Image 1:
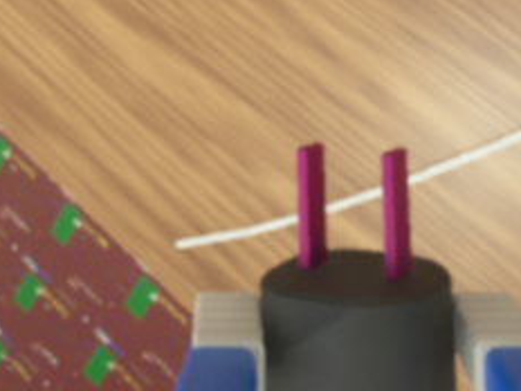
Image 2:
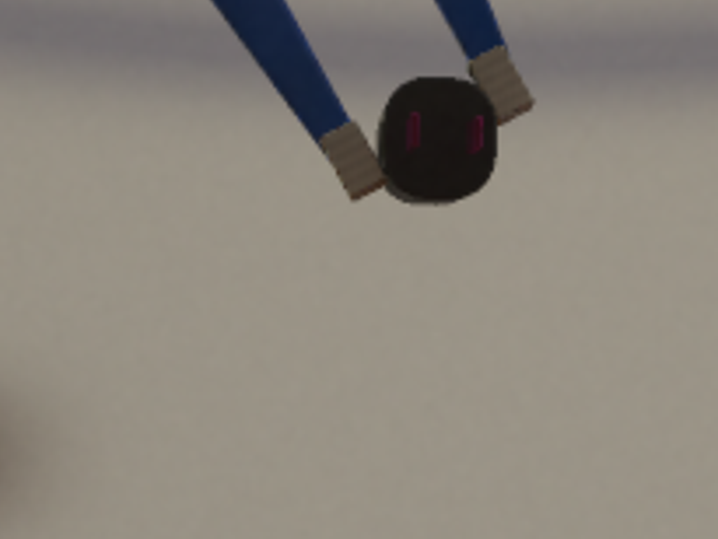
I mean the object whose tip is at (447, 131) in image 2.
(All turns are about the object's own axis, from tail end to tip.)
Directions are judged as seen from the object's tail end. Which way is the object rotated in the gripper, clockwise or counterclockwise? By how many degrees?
30 degrees counterclockwise
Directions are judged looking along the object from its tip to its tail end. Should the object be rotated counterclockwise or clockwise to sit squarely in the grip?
counterclockwise
